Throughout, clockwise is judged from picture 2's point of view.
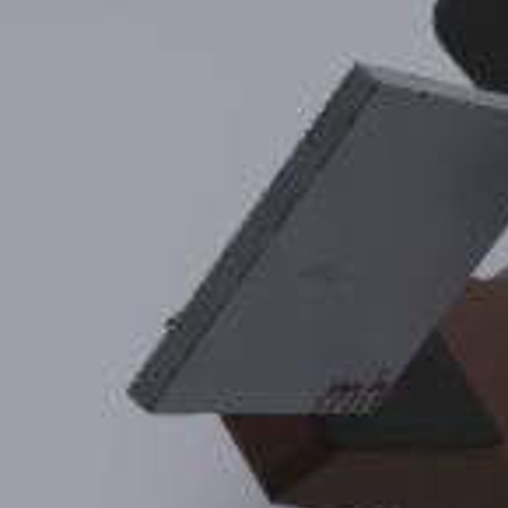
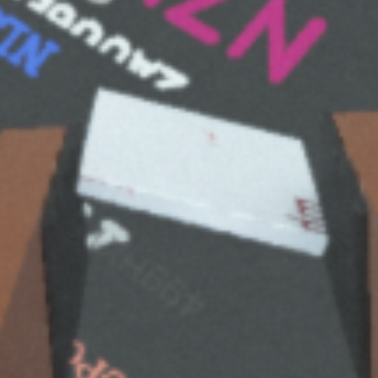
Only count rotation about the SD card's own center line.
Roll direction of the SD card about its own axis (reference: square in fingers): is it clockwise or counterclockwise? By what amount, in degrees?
clockwise, 18°
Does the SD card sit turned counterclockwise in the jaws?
no
